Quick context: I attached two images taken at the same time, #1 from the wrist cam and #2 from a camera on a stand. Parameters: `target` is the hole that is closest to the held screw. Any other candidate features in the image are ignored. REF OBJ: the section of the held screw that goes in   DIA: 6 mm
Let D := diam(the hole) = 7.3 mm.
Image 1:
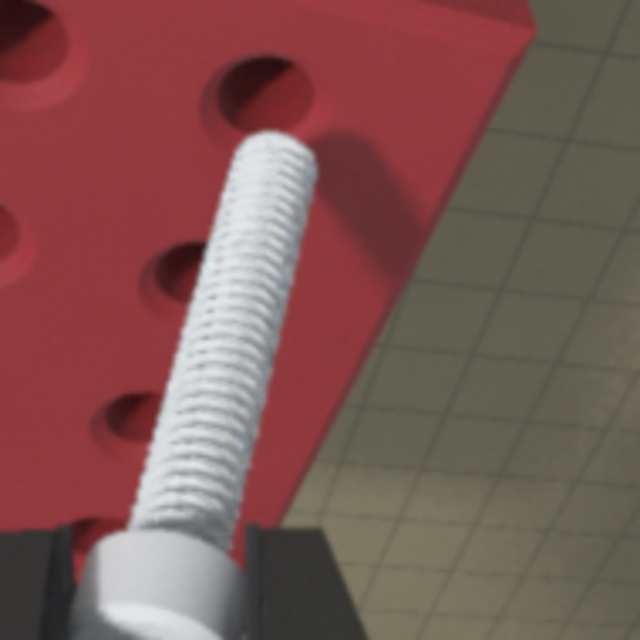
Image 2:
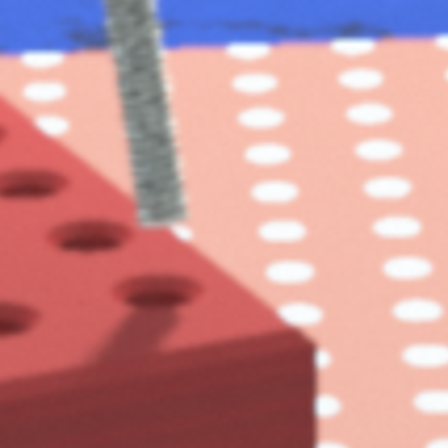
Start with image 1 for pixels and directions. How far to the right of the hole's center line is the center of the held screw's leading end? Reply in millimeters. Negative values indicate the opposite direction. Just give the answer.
0.2

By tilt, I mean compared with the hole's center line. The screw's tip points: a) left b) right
b

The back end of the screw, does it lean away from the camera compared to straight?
No

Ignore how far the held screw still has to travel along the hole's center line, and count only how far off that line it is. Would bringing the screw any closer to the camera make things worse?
Yes
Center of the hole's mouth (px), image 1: [267, 108]
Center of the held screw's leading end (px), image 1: [275, 164]
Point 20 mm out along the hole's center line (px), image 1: [287, 298]
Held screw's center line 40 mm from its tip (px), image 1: [155, 631]
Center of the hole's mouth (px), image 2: [157, 291]
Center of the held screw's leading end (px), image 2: [164, 222]
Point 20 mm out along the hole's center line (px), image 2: [154, 115]
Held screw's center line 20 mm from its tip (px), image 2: [134, 39]
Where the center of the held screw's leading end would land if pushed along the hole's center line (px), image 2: [165, 288]
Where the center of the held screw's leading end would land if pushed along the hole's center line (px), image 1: [268, 97]

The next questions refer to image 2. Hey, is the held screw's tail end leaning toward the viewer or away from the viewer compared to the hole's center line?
Away

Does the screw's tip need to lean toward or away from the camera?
It needs to lean away from the camera.

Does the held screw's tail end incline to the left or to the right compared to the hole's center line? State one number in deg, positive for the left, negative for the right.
8
